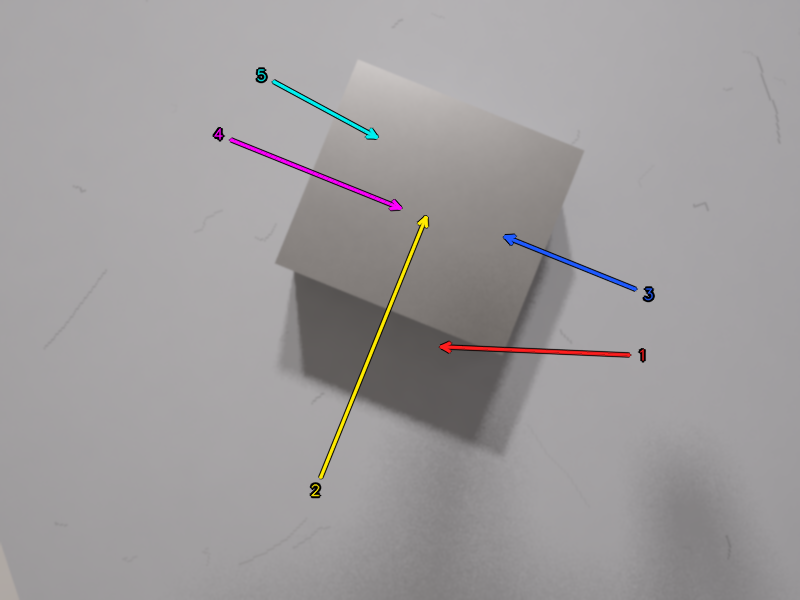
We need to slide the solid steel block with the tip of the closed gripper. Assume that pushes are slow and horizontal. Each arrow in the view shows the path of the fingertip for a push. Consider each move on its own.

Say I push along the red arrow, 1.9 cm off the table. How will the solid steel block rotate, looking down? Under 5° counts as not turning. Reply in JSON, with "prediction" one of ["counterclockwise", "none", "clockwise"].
{"prediction": "clockwise"}

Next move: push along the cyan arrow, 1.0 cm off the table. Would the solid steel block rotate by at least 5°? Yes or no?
Yes
